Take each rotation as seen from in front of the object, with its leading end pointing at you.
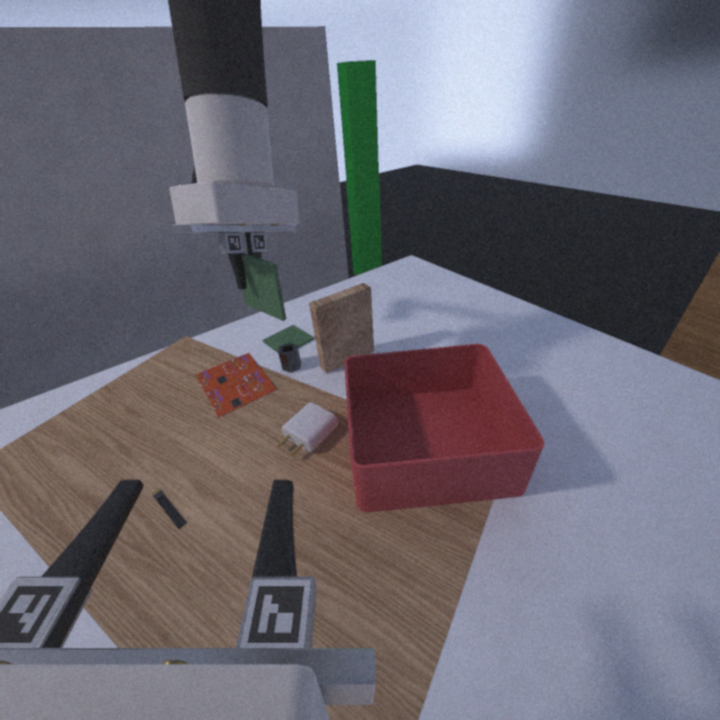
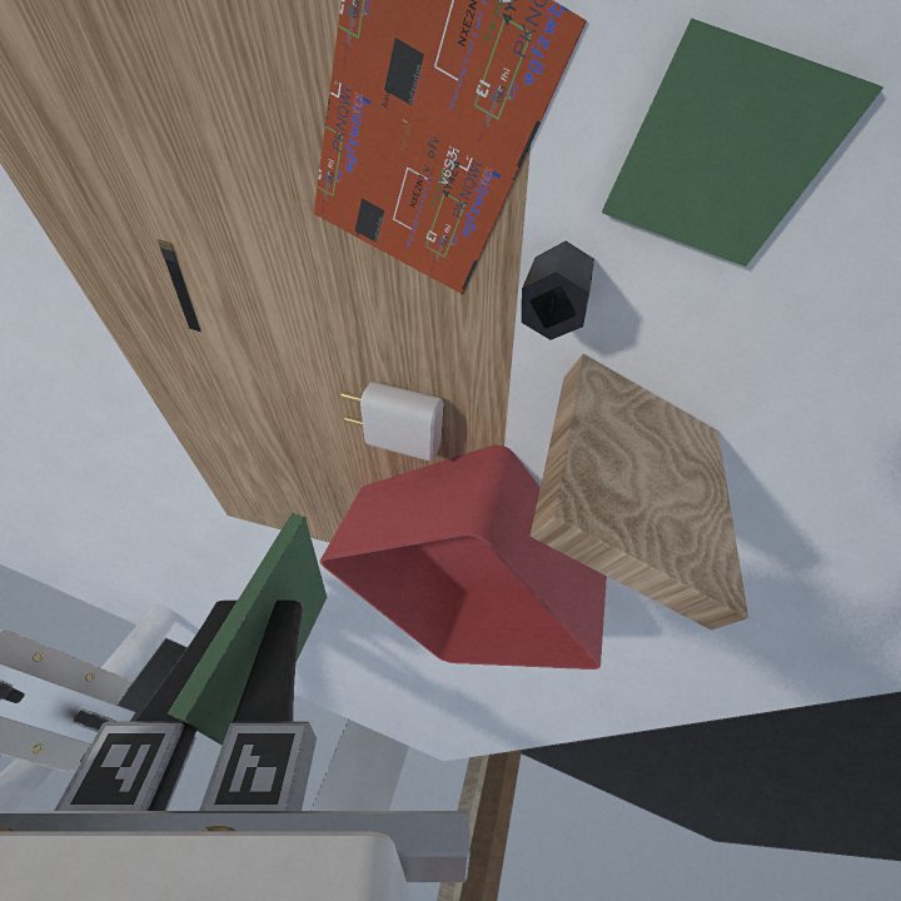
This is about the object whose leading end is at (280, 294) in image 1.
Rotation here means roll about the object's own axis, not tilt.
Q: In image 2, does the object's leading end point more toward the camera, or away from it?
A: away
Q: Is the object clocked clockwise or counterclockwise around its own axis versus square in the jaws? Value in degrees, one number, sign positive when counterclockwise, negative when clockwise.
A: 15.0
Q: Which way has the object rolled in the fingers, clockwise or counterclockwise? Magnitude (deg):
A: 15.0 degrees counterclockwise
